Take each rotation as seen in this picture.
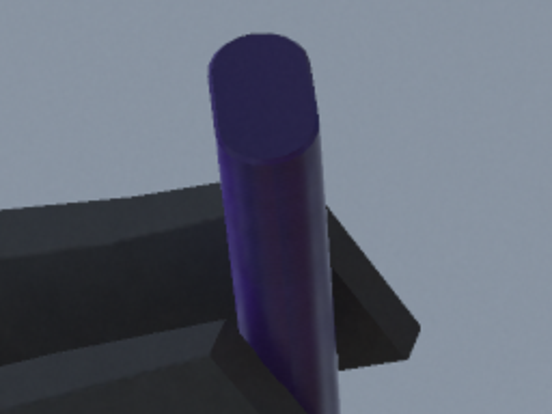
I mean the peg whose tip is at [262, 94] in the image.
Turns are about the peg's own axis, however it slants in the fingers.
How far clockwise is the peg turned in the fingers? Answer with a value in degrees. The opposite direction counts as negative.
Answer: -26
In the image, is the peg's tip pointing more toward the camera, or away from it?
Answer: Toward
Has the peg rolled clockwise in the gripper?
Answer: No
